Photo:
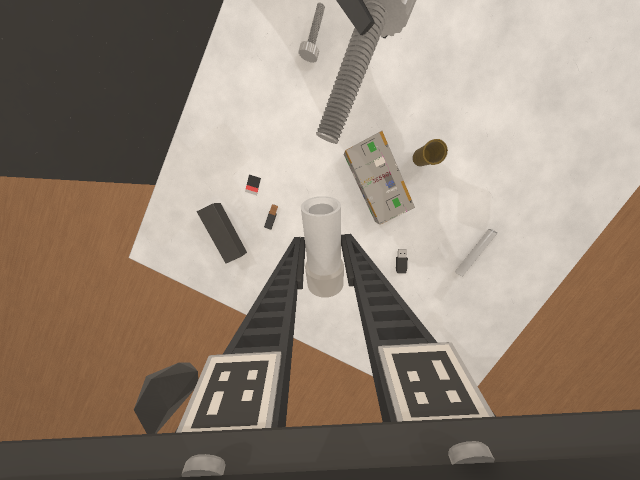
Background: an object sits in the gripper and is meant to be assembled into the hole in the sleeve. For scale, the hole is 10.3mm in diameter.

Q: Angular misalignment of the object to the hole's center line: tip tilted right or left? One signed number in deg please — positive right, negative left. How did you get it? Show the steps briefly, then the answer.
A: Tip at (326, 139)
30 mm back along its center line: (357, 58)
If it were straight, that would be at (323, 40)
The difference has a component of 36.8 px right
At about 2.9 px/mm, that's 36.8 / 2.9 = 12.7 mm
Its back end leans asin(12.7 / 30) = 25° that way, so its tip points left
Answer: -25

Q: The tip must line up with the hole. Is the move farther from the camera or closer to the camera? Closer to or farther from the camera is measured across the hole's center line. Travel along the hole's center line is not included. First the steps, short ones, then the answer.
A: Tip at (326, 139), hole at (320, 205)
Gap along the axis ≈ 21.7 mm
Pushed straight in, it lands at (328, 188)
Its miss has a component of 16.4 px farther from the camera
Scale that way ≈ 1.06 px/mm
Offset = 16.4 / 1.06 = 15.5 mm
Answer: closer

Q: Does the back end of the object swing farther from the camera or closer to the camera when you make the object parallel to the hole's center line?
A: closer

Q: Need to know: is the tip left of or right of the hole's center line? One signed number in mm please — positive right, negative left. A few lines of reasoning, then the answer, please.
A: Tip at (326, 139), hole at (320, 205)
Gap along the axis ≈ 21.7 mm
Pushed straight in, it lands at (328, 188)
Its miss has a component of 8.4 px right
Scale that way ≈ 2.29 px/mm
Offset = 8.4 / 2.29 = 3.7 mm
Answer: 3.7
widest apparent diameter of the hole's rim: 25 px
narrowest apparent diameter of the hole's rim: 12 px
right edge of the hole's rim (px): (333, 204)
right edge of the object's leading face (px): (337, 143)
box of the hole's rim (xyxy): [308, 199, 333, 212]
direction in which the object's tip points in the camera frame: [-0.38, 0.89, 0.24]
